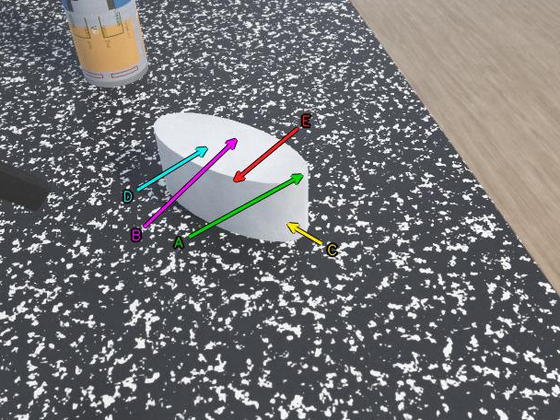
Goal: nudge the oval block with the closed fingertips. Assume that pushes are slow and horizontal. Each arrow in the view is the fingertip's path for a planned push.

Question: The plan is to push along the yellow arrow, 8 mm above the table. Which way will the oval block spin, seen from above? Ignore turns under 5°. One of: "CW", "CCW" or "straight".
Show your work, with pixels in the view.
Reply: The push goes from (320, 243) to (289, 224).
In the view, it goes mostly left.
The center of mass is at (229, 174). Projected to the push's height, it's at (231, 191).
The push's line passes through the center of mass.
Pushing left, through the center of mass, slides it with almost no turn.
Answer: straight
